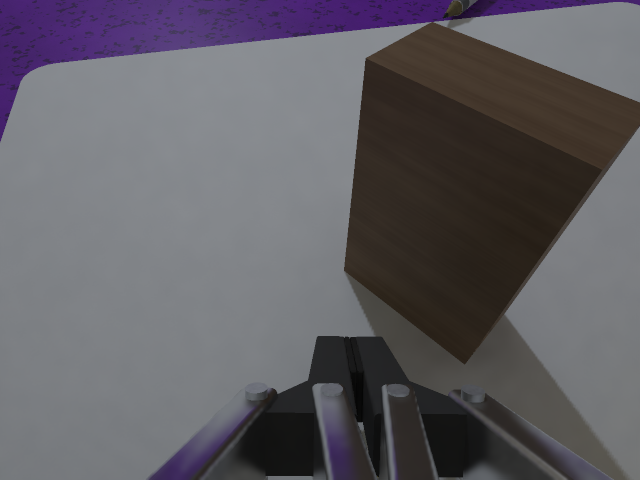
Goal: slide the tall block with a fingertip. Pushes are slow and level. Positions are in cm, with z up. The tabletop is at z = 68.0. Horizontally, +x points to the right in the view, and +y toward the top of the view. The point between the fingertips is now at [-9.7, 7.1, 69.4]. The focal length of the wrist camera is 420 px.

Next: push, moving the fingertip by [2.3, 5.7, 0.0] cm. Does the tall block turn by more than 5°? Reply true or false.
true
